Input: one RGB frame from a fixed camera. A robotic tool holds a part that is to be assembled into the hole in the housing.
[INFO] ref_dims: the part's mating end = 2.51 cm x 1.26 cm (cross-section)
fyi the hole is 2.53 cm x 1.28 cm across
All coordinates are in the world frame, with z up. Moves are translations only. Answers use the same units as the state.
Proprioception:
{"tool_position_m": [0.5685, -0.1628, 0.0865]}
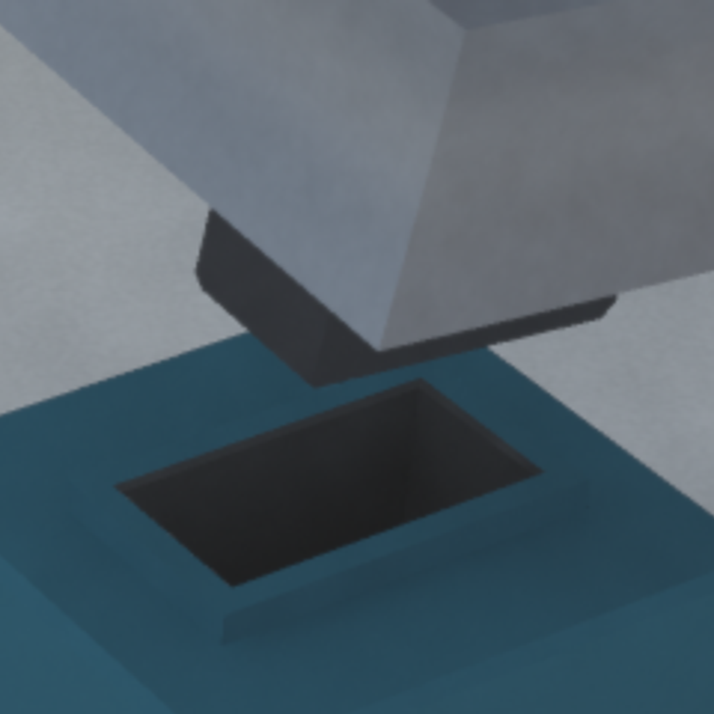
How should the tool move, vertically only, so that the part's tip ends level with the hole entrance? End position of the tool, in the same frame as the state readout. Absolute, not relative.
[0.5685, -0.1628, 0.0699]
